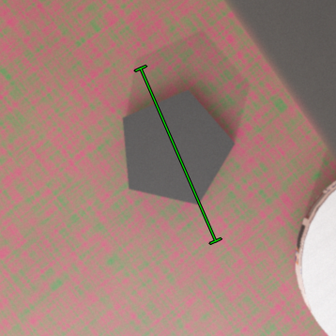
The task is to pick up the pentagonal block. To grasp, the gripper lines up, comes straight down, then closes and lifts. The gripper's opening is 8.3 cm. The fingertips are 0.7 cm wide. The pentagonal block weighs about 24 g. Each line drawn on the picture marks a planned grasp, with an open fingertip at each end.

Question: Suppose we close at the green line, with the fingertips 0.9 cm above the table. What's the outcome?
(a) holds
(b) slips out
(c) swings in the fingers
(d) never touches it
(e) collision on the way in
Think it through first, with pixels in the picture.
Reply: Open fingertips: (140, 68) and (215, 241)
Way in: clear.
The fingers overlap it by 0.7 cm from their tips.
Width at the pads: 4.7 cm
Once gripped, the pads press on it head-on.
Weight: about 24 g
Center of mass: (175, 149), 0.3 cm horizontally from the middle of where it's gripped
The pads can hold that.
Answer: a
